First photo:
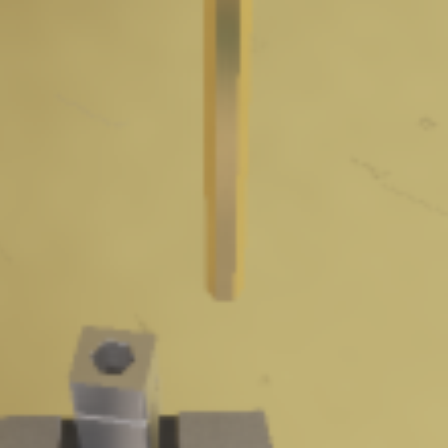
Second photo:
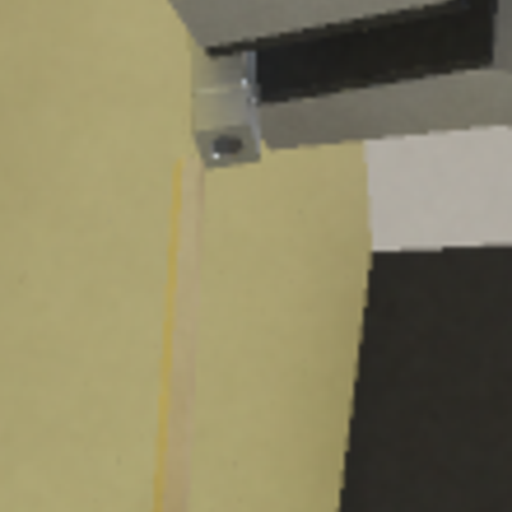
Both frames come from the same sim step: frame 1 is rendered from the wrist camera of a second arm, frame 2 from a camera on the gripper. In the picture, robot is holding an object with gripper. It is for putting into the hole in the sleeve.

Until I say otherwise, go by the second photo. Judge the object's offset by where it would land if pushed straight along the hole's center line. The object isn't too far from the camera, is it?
No, it isn't.

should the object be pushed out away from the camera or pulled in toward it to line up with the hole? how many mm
pushed out away from the camera, 10 mm

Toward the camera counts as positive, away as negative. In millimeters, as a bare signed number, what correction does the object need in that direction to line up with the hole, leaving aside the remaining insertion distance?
-10

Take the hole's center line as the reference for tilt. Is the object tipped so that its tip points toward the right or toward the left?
Its tip points toward the right.

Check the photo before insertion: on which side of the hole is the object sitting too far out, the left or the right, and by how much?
The left, 4 mm
